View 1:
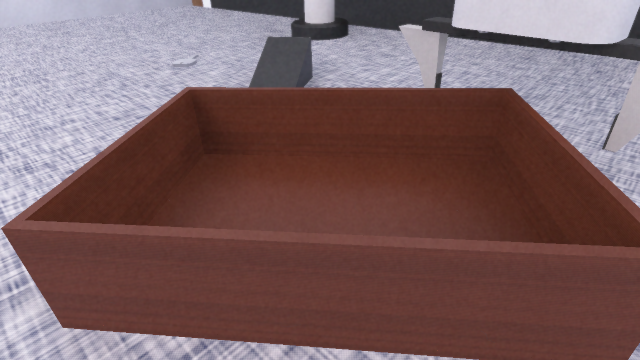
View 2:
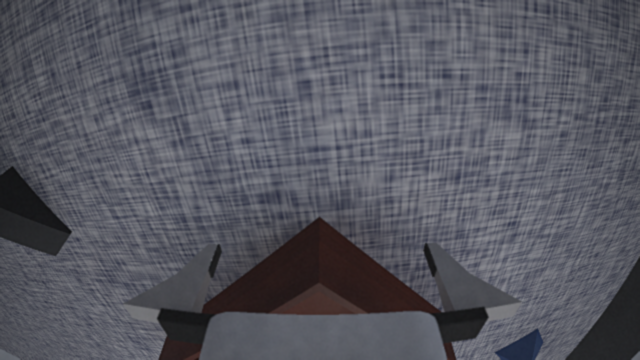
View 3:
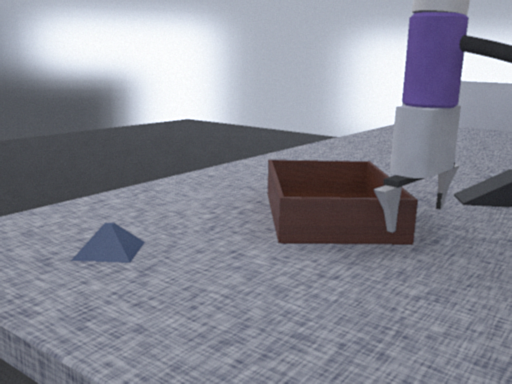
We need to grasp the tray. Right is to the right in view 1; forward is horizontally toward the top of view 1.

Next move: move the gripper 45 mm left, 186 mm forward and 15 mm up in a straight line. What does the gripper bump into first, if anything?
Nothing
